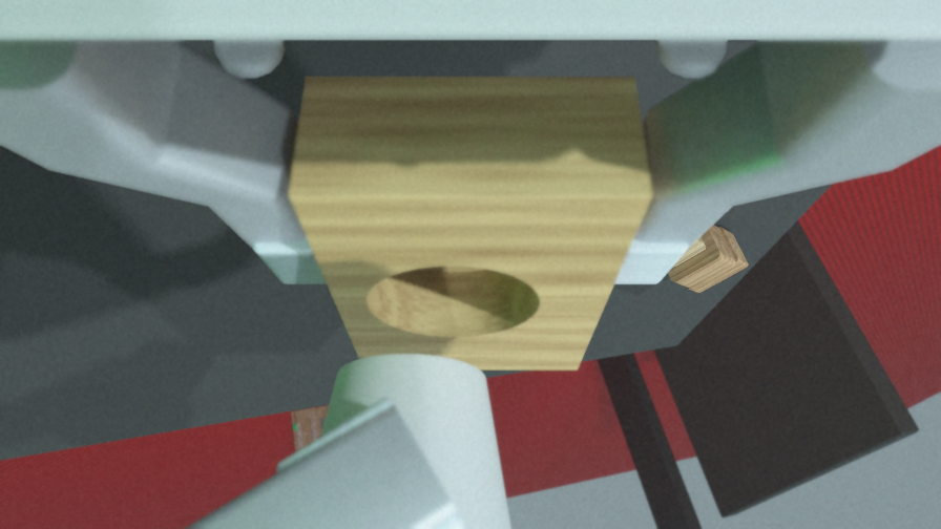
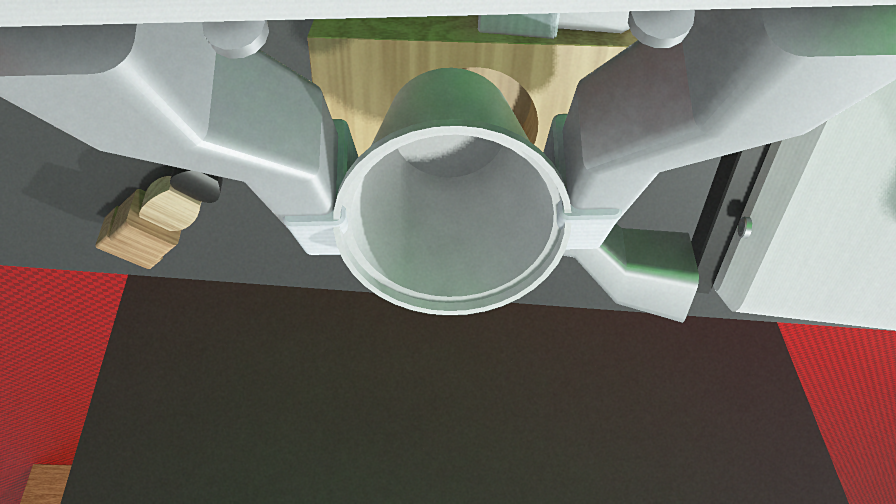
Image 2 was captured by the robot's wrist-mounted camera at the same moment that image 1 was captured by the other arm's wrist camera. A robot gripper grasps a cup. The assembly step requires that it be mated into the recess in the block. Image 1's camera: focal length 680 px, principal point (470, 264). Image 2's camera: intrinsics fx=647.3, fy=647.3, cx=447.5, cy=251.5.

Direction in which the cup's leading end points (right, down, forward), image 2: [-0.01, -0.64, 0.77]
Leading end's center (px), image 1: (411, 379)
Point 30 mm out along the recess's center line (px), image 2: (478, 213)
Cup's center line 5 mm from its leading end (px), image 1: (410, 409)
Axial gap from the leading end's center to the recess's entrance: 11 mm
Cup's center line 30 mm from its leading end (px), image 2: (452, 219)
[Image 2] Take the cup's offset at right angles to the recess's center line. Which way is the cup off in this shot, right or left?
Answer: It's off to the left.
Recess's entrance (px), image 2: (472, 129)
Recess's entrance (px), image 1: (453, 305)
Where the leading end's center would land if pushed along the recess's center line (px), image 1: (414, 317)
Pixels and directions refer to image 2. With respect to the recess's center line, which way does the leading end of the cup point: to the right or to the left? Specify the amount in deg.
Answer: 0°
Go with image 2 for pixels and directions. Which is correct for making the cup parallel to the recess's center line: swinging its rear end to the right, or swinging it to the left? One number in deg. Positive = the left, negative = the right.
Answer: 0
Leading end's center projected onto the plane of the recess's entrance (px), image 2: (448, 100)
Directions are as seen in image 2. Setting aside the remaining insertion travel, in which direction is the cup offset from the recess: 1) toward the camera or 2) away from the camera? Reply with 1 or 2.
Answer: 1
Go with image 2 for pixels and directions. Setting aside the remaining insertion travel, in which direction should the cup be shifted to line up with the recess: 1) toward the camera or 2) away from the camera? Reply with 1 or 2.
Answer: 2
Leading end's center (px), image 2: (449, 126)
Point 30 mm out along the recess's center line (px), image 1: (450, 495)
